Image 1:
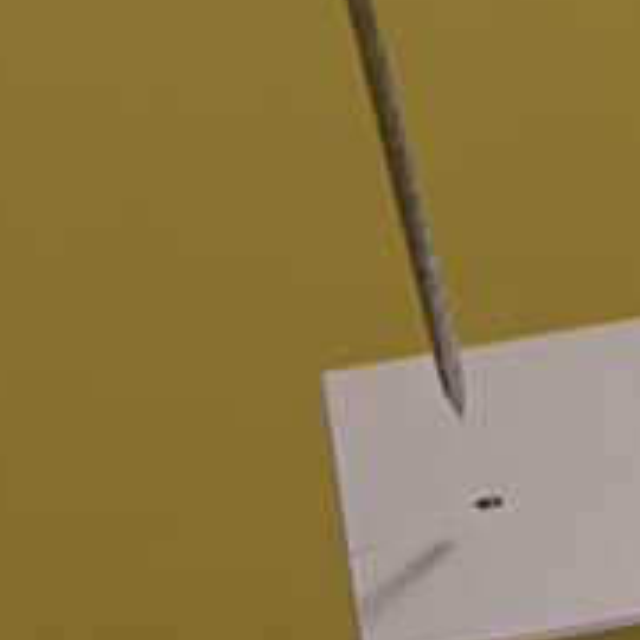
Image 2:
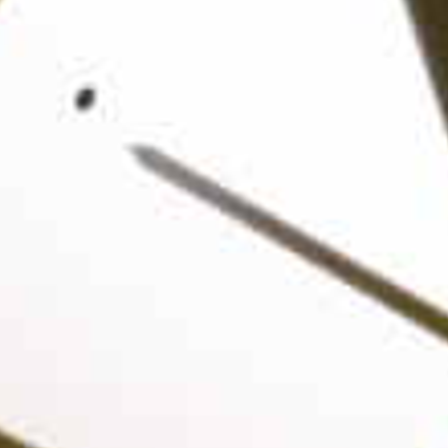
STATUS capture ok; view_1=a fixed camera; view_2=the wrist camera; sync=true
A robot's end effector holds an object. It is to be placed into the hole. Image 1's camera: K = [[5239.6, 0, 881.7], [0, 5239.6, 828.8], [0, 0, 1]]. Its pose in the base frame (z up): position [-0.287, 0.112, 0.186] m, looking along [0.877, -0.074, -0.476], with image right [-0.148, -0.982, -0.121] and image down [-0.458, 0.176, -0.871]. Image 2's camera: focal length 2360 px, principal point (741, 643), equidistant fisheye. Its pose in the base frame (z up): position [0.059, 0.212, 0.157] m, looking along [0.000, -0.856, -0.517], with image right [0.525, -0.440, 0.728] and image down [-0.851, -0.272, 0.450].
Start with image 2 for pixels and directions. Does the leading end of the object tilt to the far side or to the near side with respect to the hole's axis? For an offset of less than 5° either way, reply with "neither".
neither

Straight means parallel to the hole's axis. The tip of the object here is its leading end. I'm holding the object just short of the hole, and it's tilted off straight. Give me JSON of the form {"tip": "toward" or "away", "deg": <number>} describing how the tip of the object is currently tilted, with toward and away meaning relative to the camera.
{"tip": "away", "deg": 4}
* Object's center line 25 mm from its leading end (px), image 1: (384, 103)
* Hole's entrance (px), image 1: (488, 502)
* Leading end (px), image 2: (126, 144)
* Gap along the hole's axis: 8 mm
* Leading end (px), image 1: (462, 419)
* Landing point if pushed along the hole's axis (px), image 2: (66, 111)
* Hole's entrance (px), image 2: (85, 98)
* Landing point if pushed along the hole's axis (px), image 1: (478, 513)

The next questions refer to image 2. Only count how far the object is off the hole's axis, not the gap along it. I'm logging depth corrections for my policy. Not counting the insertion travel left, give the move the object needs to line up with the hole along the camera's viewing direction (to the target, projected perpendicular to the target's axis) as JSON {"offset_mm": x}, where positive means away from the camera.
{"offset_mm": 1}

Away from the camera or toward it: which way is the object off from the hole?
toward
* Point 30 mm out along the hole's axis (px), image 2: (353, 244)
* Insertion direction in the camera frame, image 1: [0.12, 0.87, 0.48]
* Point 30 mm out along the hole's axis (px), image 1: (422, 122)
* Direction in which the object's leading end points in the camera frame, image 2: [-0.70, -0.44, 0.57]

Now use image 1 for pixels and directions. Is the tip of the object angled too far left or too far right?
Too far right

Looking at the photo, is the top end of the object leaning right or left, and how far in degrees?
Left, 4°
